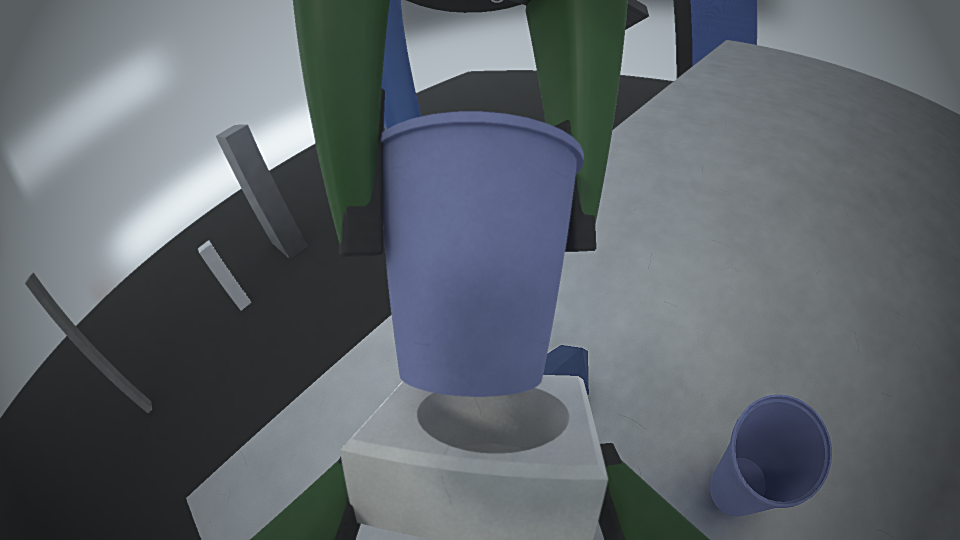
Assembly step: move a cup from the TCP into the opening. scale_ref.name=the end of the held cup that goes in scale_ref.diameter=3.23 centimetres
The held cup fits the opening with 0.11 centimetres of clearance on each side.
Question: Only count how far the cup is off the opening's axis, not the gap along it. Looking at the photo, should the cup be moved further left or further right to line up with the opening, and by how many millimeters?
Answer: Further right, 5.3 mm
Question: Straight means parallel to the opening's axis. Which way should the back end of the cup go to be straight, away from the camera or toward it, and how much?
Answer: Toward the camera, 8.7 degrees.
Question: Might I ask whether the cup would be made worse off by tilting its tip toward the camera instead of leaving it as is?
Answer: Yes
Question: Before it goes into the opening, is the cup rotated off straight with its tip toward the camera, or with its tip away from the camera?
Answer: It's rotated with its tip toward the camera.
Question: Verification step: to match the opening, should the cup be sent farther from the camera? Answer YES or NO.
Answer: NO
